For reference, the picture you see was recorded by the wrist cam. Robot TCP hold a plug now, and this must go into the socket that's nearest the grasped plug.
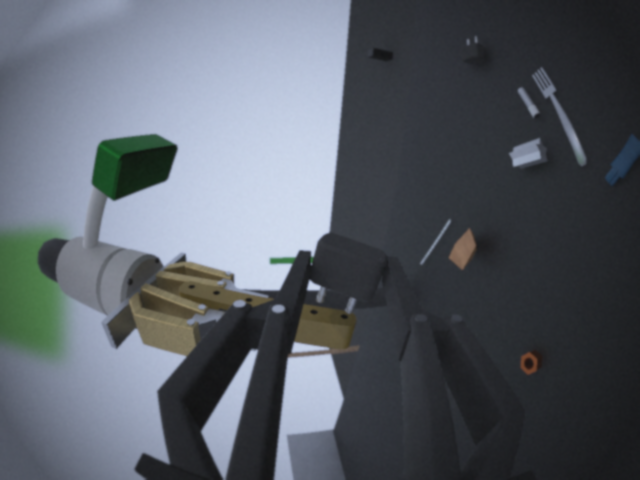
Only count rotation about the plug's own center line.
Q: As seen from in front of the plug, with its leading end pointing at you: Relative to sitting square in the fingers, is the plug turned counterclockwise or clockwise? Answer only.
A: counterclockwise

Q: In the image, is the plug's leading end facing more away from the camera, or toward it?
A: away
